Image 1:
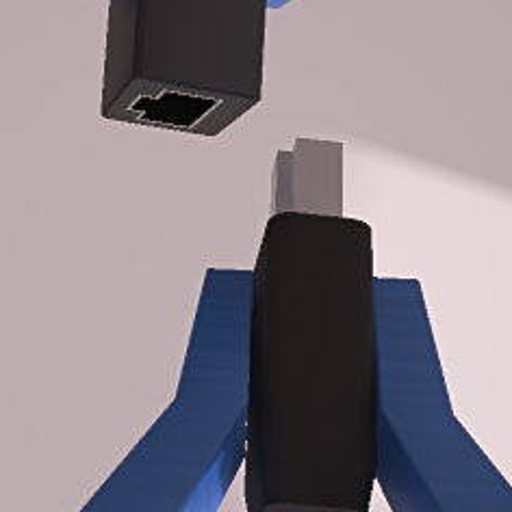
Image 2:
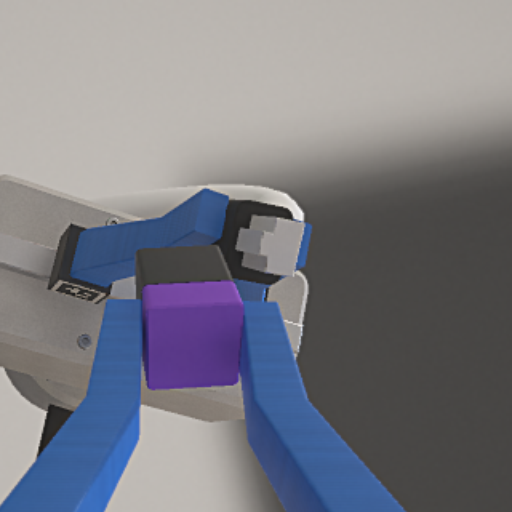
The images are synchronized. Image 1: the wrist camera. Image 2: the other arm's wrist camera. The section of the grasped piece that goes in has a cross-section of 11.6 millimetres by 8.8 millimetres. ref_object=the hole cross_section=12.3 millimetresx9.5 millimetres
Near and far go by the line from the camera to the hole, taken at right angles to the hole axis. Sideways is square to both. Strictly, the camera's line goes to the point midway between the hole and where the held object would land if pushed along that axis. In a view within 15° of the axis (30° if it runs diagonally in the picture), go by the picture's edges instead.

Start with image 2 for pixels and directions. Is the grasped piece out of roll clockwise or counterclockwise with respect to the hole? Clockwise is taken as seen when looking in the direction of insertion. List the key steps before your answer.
Across its leading end, its midline runs from [279, 275] to [291, 220]
Matched to the hole, that would run from [285, 275] to [284, 219]
So it's rolled about 15° counterclockwise
Answer: Counterclockwise
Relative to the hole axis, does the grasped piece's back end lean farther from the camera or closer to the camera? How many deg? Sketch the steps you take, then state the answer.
Leading end at [285, 247]
30 mm back along its center line: [238, 239]
If it were straight, that would be at [254, 196]
The difference has a component of 29.5 px farther from the camera
At about 3.69 px/mm, that's 29.5 / 3.69 = 8.0 mm
Its back end leans asin(8.0 / 30) = 15° that way, so its leading end points closer to the camera
Answer: Farther, 15°
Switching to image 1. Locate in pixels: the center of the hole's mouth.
[177, 109]
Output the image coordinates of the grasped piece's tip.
[311, 163]
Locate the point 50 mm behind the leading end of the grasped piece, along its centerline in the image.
[307, 486]
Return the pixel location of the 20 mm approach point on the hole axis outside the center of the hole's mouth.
[167, 255]
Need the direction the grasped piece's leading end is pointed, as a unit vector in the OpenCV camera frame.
[0.06, -0.87, 0.48]
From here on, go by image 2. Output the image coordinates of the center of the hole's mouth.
[177, 285]
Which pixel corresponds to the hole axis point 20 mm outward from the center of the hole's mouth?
[166, 245]
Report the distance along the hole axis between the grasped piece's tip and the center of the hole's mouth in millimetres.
2.3 mm
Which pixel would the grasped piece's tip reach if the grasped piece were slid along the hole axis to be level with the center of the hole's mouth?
[287, 252]
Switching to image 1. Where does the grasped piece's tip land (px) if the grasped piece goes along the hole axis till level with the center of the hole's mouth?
[312, 148]
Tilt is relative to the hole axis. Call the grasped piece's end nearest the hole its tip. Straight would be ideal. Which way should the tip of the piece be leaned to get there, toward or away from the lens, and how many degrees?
Toward the lens, 21°
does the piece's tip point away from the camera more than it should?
yes
